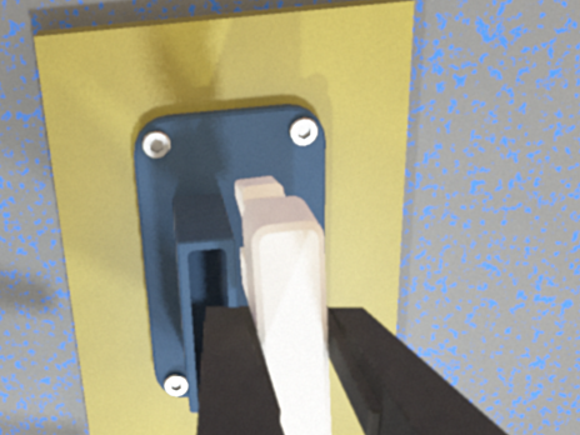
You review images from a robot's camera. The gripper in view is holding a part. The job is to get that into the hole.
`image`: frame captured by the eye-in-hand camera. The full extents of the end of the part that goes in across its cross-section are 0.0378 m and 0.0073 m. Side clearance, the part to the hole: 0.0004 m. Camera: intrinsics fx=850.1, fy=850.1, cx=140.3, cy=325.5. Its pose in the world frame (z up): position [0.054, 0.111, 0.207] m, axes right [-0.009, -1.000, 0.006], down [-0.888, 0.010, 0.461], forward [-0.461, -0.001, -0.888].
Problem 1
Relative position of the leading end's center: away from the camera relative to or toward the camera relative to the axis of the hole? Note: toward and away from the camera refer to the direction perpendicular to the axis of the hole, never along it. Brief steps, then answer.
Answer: Leading end at [259, 262], hole at [211, 330]
Gap along the axis ≈ 11.3 mm
Pushed straight in, it lands at [252, 241]
Its miss has a component of 77.3 px toward the camera
Scale that way ≈ 4.22 px/mm
Offset = 77.3 / 4.22 = 18.3 mm
=> toward
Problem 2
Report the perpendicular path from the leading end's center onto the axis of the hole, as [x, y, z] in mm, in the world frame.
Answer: [-21.0, 8.0, 0.0]
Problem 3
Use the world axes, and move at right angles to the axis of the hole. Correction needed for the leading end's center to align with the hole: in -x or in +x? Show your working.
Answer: Move right ≈ -13.0 mm, along [0.25, -0.97, 0.00]
Move away from the camera ≈ 18.3 mm, along [-0.97, -0.25, 0.00]
x: -13.0 × 0.25 + 18.3 × -0.97 = -21.0 mm
=> -x
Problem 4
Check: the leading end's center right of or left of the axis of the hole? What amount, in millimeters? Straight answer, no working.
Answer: right, 13.0 mm
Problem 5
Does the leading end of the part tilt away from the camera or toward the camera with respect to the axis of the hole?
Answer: away
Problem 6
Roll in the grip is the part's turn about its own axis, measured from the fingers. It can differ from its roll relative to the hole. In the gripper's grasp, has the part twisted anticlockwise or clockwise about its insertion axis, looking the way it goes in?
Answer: Anticlockwise
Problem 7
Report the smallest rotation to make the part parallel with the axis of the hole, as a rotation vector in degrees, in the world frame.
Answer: [0, -3, 0]
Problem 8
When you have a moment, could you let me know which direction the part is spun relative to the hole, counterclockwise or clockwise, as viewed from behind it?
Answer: Counterclockwise
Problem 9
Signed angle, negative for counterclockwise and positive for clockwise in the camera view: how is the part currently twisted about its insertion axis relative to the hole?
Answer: -2°
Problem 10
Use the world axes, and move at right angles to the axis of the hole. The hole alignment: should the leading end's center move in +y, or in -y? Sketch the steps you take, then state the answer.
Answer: Move right ≈ -13.0 mm, along [0.25, -0.97, 0.00]
Move away from the camera ≈ 18.3 mm, along [-0.97, -0.25, 0.00]
y: -13.0 × -0.97 + 18.3 × -0.25 = 8.0 mm
=> +y
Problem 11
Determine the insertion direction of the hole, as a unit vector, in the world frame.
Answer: [0.00, 0.00, -1.00]
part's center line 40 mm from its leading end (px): [292, 351]
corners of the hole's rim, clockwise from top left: [187, 251], [226, 247], [233, 403], [197, 406]
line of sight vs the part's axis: 21°
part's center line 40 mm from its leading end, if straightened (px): [293, 365]
